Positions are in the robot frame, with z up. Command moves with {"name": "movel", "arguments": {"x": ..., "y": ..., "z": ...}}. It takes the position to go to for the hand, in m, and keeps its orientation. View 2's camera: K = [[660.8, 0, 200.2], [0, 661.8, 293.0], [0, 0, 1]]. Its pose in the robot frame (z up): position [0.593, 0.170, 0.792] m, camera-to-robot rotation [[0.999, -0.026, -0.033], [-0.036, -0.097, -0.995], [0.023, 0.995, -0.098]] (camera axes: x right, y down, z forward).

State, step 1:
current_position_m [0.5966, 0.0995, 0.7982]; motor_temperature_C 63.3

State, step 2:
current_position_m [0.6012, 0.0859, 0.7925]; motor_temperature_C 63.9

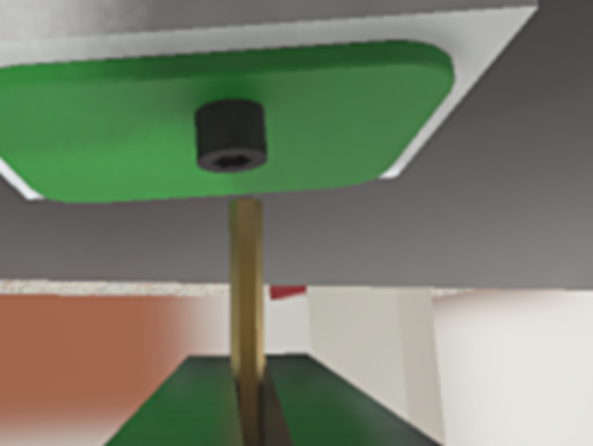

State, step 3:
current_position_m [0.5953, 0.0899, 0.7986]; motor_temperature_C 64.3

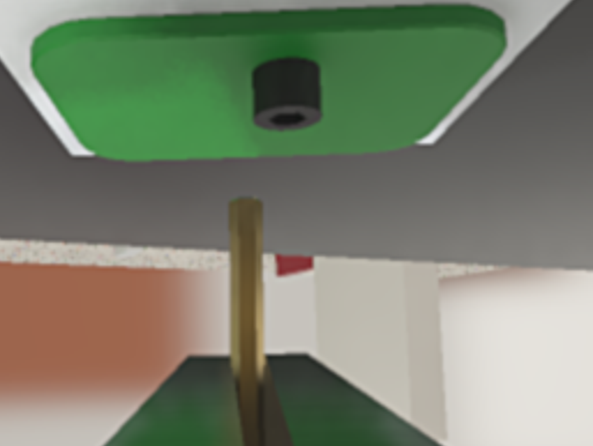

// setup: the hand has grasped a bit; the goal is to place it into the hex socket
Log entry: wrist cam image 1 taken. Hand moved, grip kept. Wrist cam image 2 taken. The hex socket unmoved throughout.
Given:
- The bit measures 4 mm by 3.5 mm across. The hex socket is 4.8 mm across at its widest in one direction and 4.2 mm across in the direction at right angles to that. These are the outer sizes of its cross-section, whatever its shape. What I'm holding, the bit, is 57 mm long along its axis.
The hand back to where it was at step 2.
{"name": "movel", "arguments": {"x": 0.6012, "y": 0.0859, "z": 0.7925}}

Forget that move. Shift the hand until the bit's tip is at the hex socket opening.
{"name": "movel", "arguments": {"x": 0.6006, "y": 0.0903, "z": 0.7890}}

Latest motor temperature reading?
64.3 C
